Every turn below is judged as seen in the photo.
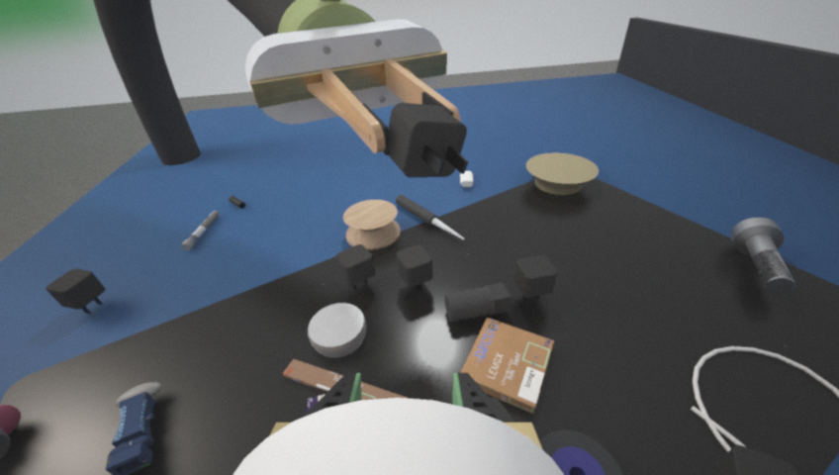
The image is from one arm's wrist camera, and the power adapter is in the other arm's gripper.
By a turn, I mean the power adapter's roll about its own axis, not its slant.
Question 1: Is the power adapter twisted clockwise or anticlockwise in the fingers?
clockwise
